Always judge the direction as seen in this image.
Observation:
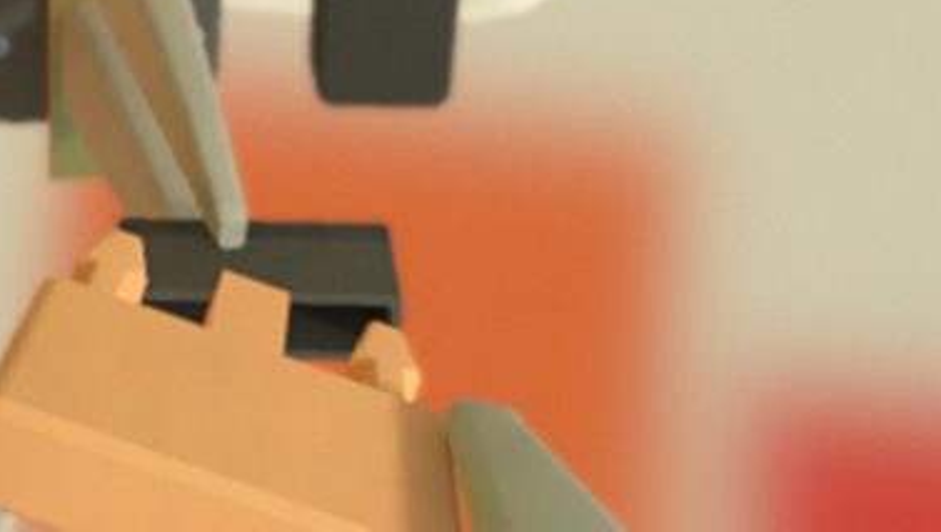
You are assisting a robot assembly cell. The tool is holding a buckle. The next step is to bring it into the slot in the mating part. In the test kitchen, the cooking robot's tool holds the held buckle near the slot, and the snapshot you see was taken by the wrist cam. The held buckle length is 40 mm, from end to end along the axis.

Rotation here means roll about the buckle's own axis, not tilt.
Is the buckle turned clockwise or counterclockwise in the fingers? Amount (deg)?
clockwise, 18°
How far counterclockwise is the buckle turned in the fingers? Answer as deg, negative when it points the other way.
-18
